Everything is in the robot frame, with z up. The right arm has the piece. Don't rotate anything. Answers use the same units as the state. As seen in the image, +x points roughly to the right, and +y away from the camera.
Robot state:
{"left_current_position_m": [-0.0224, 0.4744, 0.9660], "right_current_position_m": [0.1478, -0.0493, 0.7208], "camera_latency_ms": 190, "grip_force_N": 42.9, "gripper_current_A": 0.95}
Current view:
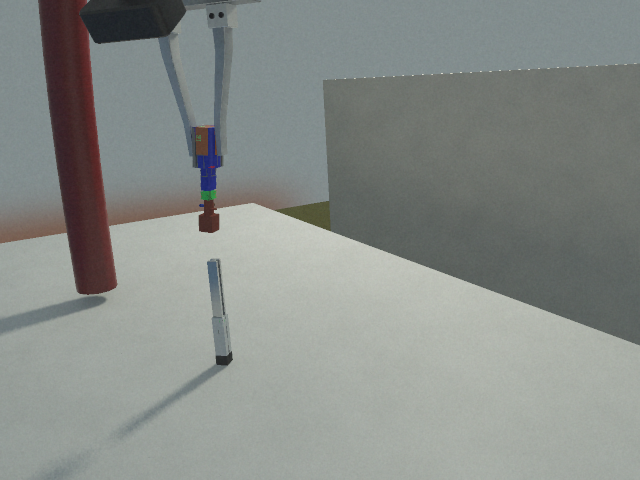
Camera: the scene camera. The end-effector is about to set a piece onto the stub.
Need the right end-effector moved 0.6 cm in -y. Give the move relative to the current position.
[0.0000, -0.0060, 0.0000]
